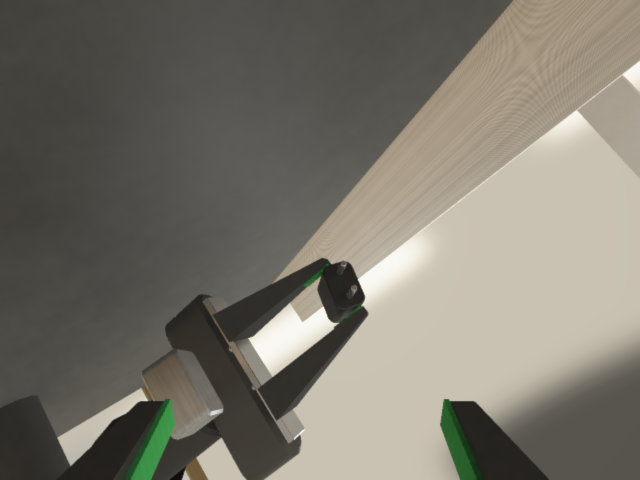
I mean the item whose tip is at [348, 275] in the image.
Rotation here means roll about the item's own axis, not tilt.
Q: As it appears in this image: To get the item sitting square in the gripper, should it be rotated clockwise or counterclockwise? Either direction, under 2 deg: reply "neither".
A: Counterclockwise
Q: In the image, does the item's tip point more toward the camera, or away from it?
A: Toward
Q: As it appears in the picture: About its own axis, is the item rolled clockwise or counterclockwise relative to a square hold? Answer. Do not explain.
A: Clockwise
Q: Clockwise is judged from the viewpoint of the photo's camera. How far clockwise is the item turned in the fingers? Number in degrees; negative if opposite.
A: +15
